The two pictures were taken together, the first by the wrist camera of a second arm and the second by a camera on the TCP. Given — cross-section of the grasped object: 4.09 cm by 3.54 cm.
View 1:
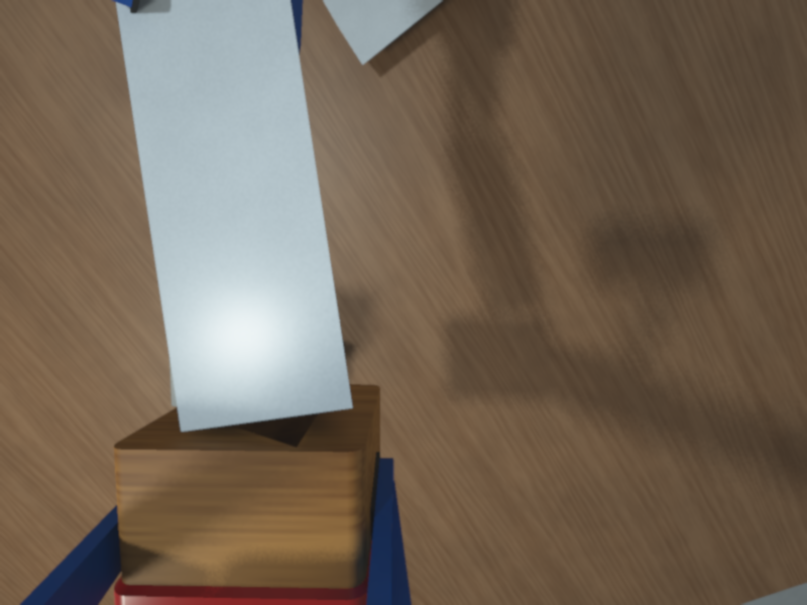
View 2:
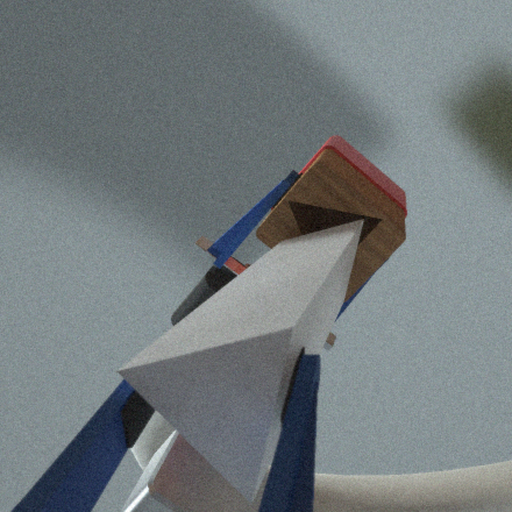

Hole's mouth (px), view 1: [273, 409]
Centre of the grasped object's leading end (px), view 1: [284, 406]
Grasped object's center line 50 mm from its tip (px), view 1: [255, 216]
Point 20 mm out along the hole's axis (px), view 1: [271, 338]
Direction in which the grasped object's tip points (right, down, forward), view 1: [0.15, 0.99, 0.00]
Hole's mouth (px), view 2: [330, 235]
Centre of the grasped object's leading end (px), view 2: [329, 254]
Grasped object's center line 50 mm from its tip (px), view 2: [301, 292]
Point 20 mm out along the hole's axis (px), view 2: [324, 253]
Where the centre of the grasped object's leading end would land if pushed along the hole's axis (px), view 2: [330, 251]
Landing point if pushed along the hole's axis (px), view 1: [284, 418]
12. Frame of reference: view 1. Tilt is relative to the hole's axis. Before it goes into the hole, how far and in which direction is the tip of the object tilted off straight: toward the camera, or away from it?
7° toward the camera
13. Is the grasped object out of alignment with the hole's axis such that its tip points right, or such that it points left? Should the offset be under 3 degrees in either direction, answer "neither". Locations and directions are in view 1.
Right
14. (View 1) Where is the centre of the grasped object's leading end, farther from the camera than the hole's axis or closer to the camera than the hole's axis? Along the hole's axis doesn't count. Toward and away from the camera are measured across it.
Closer
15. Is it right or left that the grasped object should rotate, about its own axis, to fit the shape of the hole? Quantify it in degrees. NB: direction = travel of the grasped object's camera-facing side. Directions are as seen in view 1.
Left, 28 degrees
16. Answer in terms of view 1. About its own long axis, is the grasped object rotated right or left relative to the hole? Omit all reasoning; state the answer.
Right
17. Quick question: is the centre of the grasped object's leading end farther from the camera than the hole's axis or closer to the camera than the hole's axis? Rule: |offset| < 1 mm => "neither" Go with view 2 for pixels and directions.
Farther
